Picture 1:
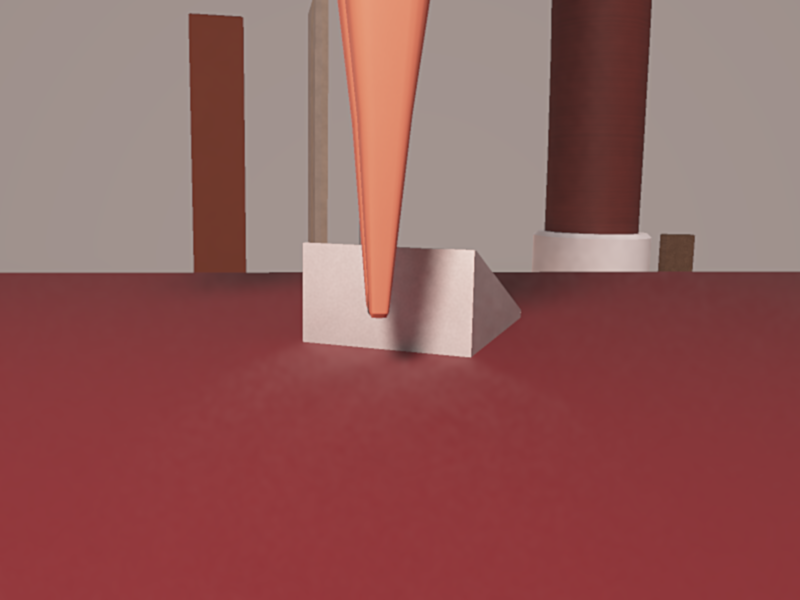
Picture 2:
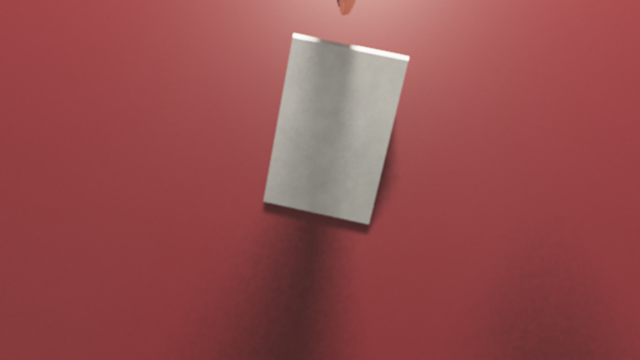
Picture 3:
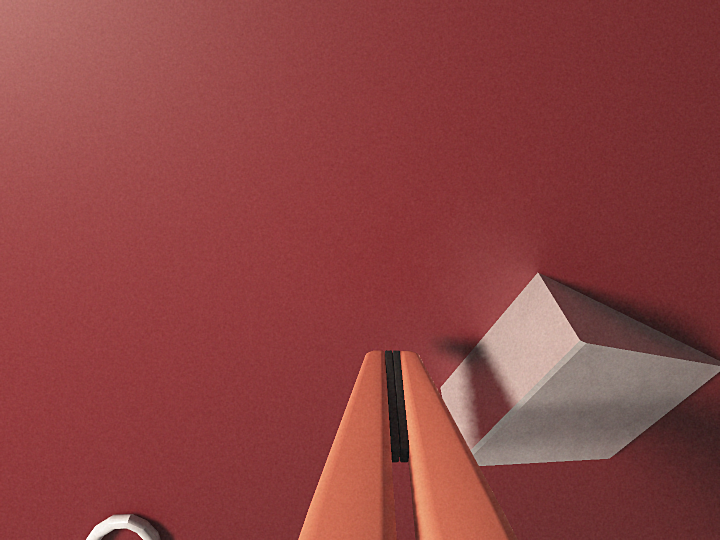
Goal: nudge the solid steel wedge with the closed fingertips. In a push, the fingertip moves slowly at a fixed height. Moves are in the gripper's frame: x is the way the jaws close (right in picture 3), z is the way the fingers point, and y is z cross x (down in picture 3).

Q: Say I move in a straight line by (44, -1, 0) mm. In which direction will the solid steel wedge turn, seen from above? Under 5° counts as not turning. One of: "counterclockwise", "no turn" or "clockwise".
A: clockwise

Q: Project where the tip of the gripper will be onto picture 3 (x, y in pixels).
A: (538, 354)

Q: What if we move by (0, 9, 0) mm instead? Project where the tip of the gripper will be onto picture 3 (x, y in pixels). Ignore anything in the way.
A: (390, 377)

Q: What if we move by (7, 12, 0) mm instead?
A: (412, 384)

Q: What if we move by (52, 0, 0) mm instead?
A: (564, 357)
